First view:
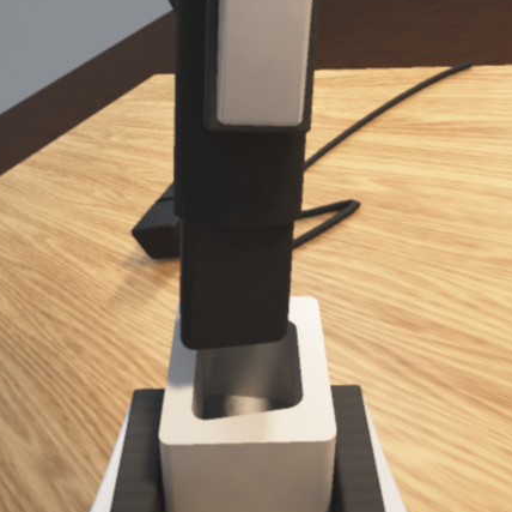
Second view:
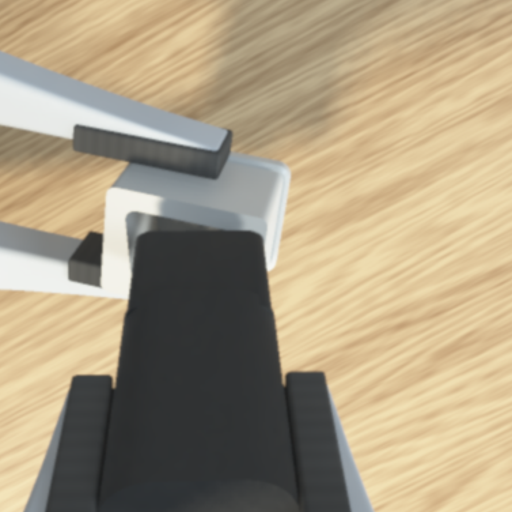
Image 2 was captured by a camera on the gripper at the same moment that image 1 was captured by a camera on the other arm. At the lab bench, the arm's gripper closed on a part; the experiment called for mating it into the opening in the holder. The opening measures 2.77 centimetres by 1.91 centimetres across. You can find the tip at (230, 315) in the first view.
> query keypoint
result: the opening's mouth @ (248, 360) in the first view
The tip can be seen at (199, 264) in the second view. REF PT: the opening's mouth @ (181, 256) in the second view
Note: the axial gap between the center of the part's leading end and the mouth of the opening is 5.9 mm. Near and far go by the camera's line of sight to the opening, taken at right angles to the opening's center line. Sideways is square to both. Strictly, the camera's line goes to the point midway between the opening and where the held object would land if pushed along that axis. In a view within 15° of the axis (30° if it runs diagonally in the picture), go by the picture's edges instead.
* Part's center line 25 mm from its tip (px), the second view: (199, 344)
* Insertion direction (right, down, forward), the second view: [0.19, -0.38, 0.90]
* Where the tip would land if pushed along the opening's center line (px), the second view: (206, 250)
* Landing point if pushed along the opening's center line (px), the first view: (231, 340)
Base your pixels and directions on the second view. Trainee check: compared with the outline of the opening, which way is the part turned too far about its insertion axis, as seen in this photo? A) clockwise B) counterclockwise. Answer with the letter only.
B
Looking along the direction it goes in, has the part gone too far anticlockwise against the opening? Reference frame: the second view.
Yes
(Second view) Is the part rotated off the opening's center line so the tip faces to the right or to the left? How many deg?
Left, 14°
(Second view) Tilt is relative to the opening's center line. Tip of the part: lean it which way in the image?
Right
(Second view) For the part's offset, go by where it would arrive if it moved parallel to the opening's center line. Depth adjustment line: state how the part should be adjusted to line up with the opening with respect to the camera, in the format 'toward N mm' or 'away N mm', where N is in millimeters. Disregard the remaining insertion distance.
away 4.6 mm
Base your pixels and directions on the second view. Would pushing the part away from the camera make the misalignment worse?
No
